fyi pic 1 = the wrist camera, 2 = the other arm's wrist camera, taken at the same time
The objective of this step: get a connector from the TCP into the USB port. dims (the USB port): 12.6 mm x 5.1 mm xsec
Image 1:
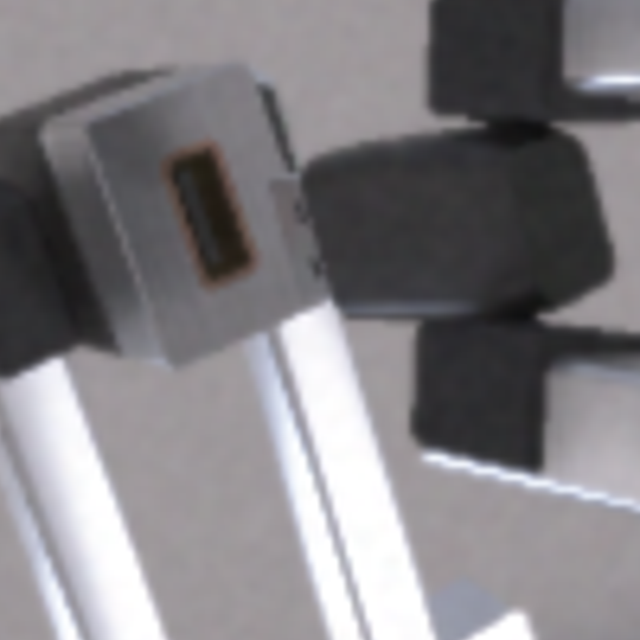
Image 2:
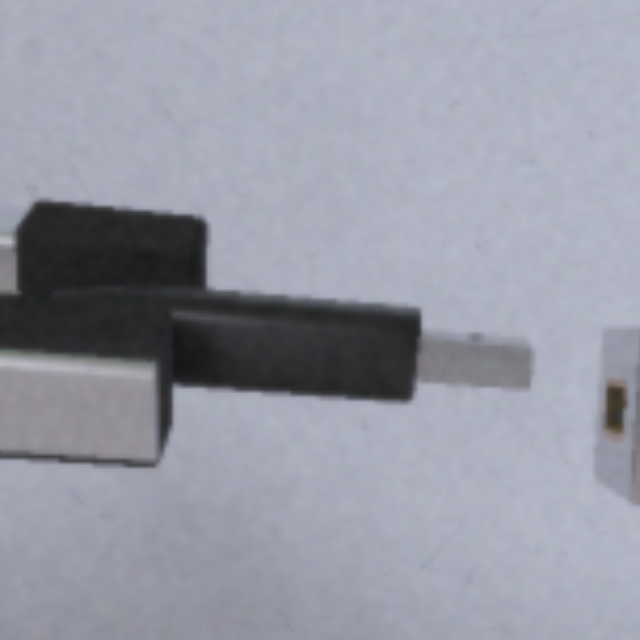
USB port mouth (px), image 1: (210,215)
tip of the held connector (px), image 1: (304,234)
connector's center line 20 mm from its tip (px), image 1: (398,228)
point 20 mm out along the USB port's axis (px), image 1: (295,220)
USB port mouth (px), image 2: (614,409)
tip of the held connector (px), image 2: (530,363)
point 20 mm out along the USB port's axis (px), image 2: (434,397)
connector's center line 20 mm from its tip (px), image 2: (340,348)
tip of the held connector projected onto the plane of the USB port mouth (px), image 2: (623,370)
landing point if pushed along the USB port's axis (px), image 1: (260,231)
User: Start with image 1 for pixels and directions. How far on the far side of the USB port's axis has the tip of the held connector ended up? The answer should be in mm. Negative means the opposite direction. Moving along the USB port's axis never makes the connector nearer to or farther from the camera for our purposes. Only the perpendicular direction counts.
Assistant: 6
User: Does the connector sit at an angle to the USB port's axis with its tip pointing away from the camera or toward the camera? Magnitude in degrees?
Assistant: 1° away
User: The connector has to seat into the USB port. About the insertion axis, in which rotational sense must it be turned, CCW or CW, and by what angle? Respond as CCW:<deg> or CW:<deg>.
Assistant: CCW:5
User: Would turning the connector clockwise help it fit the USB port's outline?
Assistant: No.
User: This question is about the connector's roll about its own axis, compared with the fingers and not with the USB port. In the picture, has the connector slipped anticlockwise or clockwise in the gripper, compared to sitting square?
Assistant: anticlockwise
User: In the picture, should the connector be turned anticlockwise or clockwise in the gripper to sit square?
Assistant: clockwise
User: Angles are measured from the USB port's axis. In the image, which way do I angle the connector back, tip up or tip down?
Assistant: Tip up
